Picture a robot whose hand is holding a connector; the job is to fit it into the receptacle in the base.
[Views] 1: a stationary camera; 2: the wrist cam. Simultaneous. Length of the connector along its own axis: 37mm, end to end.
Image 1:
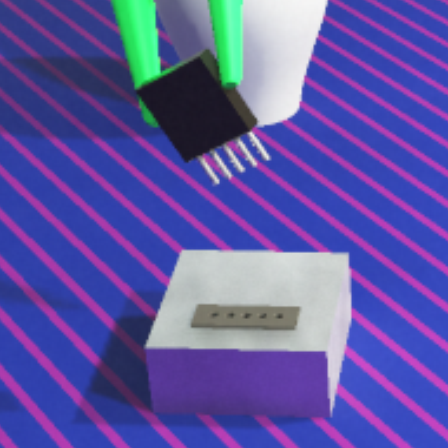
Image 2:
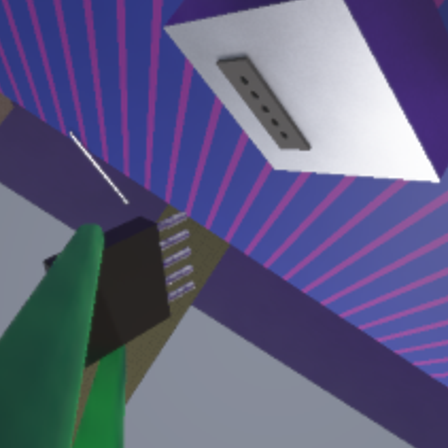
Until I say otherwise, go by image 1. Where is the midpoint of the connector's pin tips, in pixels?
(241, 171)

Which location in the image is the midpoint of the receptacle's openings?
(245, 315)

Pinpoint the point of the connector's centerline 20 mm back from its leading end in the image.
(203, 116)

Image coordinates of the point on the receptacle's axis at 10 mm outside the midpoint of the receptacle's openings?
(243, 287)

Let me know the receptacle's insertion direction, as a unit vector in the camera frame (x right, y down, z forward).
[0.01, 0.82, 0.57]

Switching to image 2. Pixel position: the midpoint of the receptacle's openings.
(264, 108)

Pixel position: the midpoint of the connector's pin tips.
(188, 251)

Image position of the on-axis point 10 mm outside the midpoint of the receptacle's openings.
(245, 136)

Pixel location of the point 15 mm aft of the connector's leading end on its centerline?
(142, 275)

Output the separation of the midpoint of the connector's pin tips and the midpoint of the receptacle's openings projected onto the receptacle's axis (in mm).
46.5

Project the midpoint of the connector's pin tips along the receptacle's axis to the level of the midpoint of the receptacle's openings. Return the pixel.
(281, 112)

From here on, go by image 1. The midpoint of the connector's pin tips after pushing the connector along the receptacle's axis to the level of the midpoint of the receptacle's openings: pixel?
(253, 306)

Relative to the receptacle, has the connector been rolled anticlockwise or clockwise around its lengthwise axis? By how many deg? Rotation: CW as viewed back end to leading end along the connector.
15 deg clockwise

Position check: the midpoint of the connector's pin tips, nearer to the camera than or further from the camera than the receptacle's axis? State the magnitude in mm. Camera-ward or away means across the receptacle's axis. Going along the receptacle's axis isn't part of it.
5.4 mm further

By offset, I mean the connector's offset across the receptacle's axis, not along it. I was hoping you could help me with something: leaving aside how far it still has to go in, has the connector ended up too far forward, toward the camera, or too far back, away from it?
back

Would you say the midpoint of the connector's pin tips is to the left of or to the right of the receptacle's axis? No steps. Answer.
Right

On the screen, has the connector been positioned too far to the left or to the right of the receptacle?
It has been positioned too far to the right.

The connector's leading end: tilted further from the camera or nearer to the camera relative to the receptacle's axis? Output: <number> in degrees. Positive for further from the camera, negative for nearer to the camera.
-12

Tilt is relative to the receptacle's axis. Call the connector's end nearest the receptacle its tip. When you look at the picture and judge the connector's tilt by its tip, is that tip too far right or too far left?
The tip is too far right.

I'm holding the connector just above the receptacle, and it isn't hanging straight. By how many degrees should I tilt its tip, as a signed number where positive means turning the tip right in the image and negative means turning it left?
-30°
